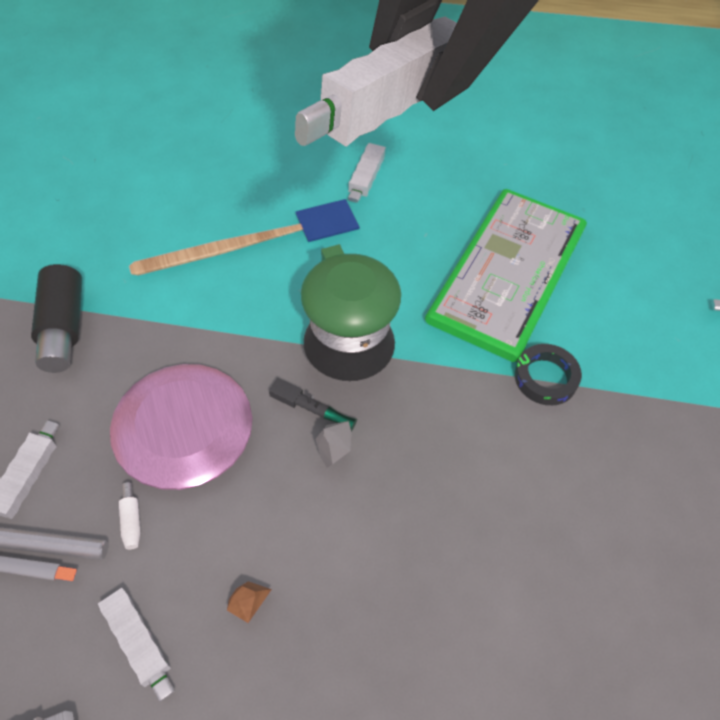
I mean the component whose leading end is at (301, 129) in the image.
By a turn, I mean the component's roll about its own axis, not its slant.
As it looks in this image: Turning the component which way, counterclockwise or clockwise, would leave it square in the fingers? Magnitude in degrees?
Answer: Clockwise, 17 degrees
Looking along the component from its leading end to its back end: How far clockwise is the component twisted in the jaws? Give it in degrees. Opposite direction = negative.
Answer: -17
